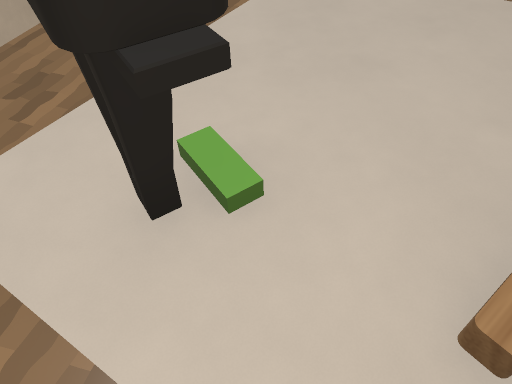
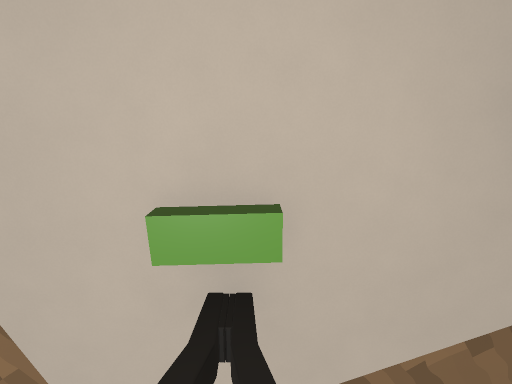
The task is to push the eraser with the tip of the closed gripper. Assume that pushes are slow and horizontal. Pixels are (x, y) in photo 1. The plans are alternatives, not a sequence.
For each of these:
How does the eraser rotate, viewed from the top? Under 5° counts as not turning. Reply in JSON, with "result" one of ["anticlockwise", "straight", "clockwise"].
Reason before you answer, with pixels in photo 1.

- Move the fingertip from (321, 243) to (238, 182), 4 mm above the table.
Center of mass: (218, 166)
The line of the push goes through the center of mass.
That leaves almost no lever to turn it.
Answer: {"result": "straight"}

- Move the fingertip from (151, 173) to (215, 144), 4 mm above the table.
Center of mass: (218, 166)
Looking along the push, its line passes 18 mm left of the center of mass.
Pushing on the left turns it clockwise.
Answer: {"result": "clockwise"}

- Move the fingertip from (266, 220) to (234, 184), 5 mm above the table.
Center of mass: (218, 166)
The line of the push goes through the center of mass.
That leaves almost no lever to turn it.
Answer: {"result": "straight"}
